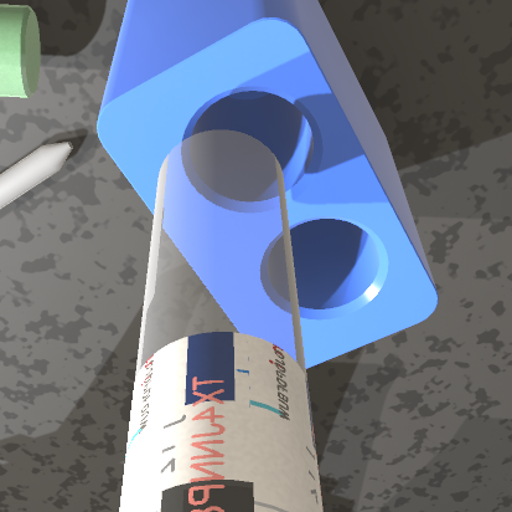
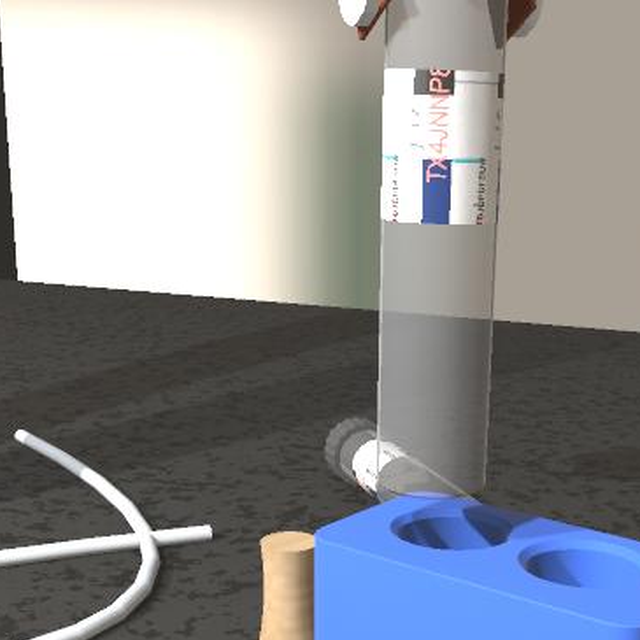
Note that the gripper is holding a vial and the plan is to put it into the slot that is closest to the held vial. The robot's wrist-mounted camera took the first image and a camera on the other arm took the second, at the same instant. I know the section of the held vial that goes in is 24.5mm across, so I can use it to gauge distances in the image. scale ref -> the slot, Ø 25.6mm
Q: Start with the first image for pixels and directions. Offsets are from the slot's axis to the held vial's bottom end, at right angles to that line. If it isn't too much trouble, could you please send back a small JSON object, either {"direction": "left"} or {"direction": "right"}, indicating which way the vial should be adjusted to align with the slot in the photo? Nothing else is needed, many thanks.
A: {"direction": "right"}
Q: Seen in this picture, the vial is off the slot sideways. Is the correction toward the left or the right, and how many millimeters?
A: Toward the right, 6.4 mm
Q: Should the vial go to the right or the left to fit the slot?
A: It should go to the right.
